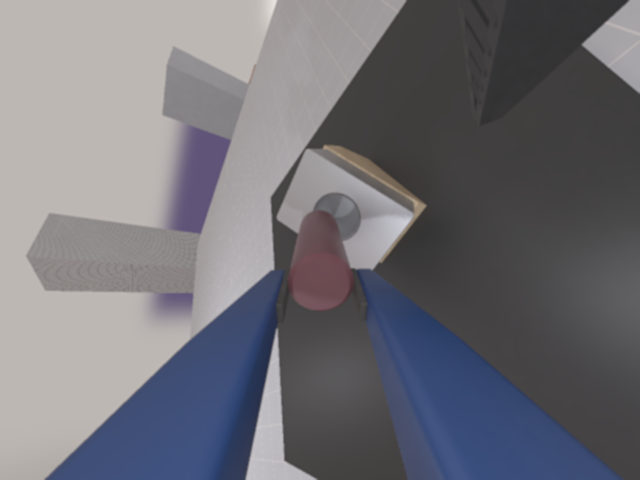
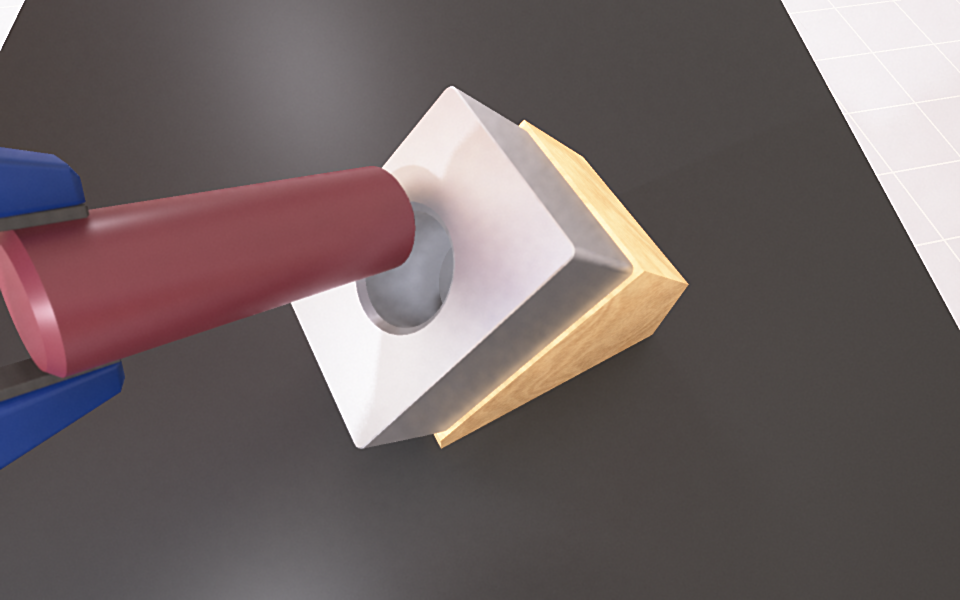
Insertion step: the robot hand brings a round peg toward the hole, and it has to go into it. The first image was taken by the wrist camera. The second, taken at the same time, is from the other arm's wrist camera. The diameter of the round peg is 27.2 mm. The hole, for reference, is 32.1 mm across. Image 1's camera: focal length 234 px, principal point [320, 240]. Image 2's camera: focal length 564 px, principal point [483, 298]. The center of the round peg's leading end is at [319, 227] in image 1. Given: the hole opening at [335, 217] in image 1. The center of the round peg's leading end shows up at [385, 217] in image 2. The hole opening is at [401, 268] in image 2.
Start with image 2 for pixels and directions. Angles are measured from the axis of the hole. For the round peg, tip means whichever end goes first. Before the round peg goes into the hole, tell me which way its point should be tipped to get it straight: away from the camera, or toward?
Away

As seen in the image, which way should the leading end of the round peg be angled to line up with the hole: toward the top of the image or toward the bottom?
bottom

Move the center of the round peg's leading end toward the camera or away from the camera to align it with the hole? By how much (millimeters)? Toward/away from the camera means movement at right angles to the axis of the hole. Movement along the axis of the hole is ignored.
5.2 mm toward

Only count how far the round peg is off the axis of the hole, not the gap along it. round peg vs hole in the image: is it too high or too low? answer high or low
high
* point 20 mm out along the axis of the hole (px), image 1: [326, 225]
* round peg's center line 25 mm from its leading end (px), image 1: [319, 239]
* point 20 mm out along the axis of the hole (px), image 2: [344, 259]
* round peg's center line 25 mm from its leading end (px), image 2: [303, 237]
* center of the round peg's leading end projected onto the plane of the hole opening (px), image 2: [396, 220]
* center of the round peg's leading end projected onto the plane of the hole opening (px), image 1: [321, 226]

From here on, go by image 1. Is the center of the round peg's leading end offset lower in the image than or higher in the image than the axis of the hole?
lower

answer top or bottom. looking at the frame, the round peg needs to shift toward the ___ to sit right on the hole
top
